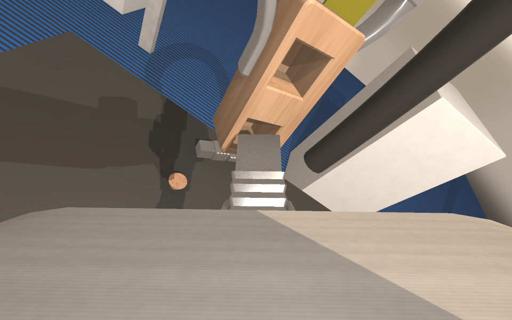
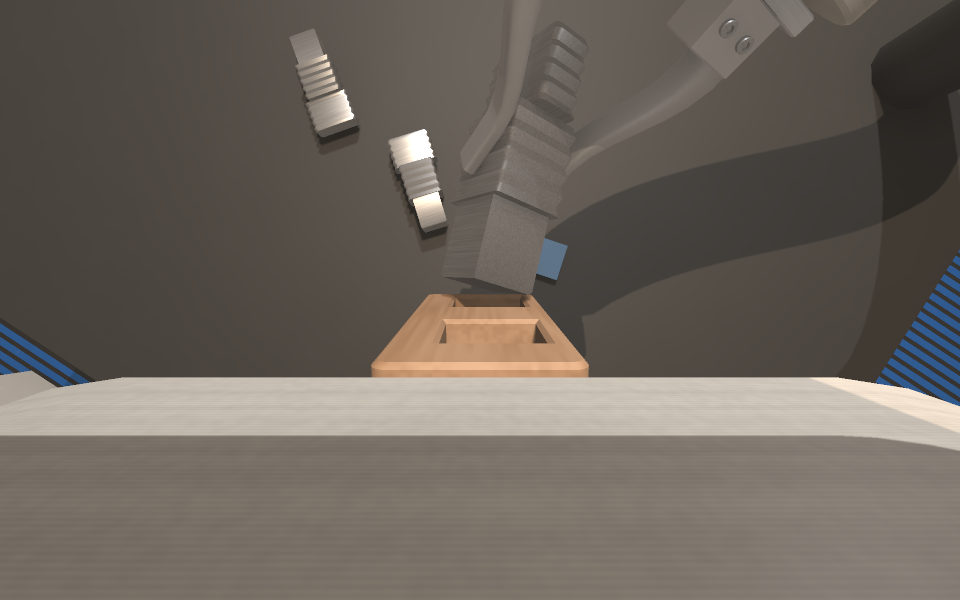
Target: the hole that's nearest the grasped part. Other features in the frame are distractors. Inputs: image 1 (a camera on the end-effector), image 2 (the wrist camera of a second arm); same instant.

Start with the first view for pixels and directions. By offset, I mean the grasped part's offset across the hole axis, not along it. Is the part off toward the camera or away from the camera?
away from the camera
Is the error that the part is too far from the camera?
Yes
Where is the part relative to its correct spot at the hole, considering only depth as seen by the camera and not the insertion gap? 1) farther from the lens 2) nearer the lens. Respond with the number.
1
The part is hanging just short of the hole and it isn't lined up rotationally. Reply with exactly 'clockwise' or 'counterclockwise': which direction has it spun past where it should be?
counterclockwise
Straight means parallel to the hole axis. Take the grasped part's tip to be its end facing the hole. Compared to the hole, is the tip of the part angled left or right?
Right.
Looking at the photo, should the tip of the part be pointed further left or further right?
It should be pointed further left.
